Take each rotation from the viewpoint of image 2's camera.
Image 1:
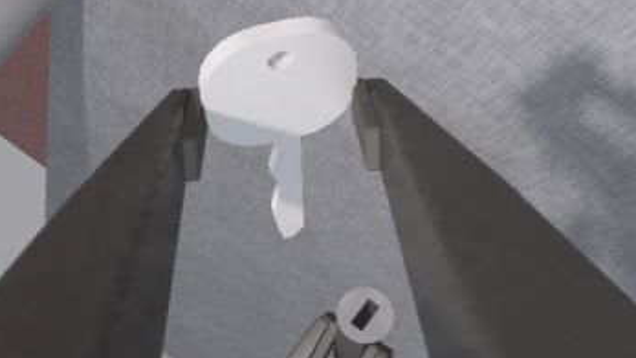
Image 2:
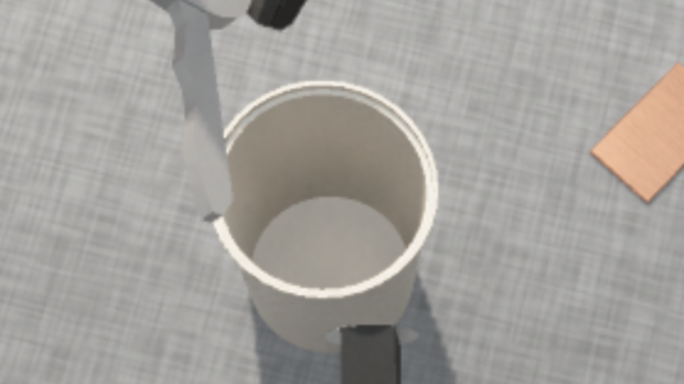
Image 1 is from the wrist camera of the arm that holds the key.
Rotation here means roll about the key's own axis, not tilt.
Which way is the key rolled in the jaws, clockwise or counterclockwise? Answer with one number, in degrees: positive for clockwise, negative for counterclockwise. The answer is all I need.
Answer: 13
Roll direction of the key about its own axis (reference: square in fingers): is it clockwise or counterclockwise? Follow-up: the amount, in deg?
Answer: Clockwise, 13°
